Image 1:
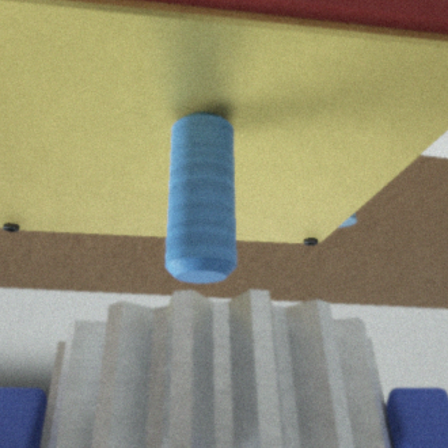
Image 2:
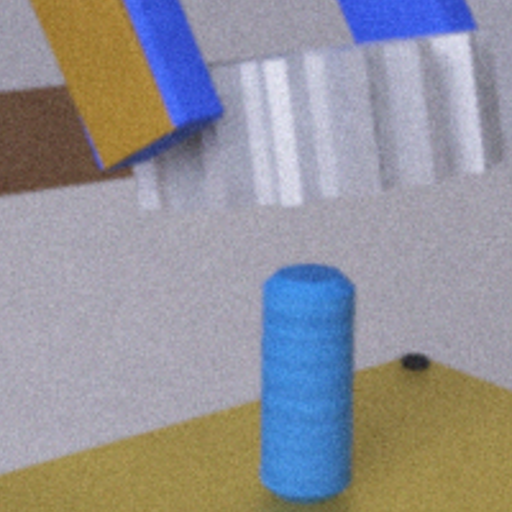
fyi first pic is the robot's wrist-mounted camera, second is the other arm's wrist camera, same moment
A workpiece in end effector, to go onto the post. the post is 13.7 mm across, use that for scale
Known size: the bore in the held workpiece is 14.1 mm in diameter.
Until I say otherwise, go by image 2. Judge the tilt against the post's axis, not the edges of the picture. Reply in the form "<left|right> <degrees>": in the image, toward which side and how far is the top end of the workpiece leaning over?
left 8
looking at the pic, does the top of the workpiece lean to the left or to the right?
left
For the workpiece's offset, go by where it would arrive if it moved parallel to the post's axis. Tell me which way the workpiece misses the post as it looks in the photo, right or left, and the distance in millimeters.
Right, 1.6 millimeters
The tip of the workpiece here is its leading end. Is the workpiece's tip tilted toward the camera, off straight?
Yes.
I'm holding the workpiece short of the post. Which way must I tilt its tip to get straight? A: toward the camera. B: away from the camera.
B
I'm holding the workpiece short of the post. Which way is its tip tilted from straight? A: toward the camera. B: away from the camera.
A
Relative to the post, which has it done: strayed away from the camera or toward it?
away
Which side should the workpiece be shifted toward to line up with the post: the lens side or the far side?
the lens side
